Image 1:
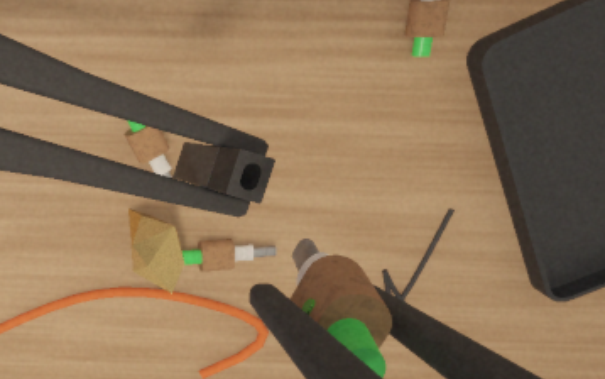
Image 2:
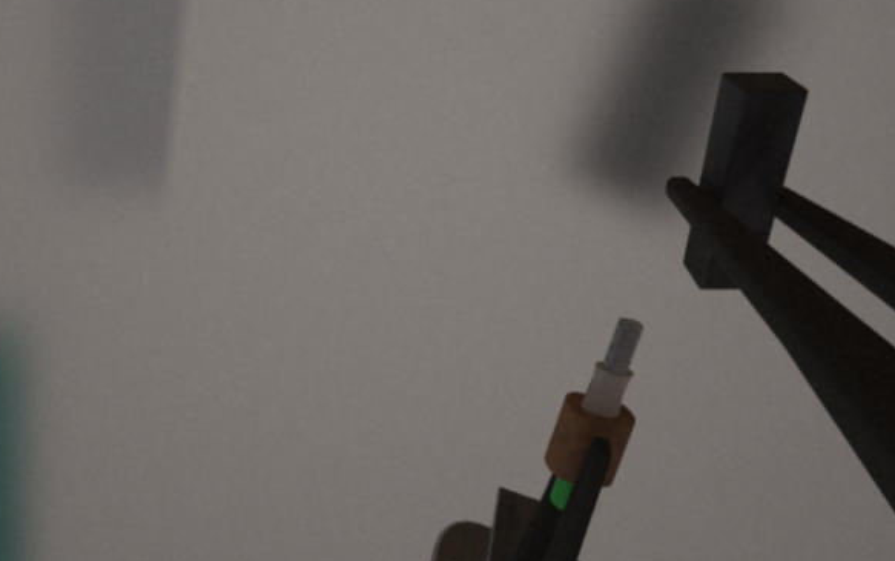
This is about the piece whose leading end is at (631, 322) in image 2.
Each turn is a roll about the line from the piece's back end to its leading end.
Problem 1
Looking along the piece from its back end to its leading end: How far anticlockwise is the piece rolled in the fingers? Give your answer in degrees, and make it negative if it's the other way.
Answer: -20
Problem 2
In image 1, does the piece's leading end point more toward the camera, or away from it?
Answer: away
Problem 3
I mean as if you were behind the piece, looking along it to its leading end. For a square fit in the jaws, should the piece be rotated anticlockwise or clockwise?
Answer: anticlockwise
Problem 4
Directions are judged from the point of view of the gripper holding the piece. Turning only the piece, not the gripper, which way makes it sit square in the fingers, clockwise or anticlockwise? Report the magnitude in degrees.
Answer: anticlockwise, 20°
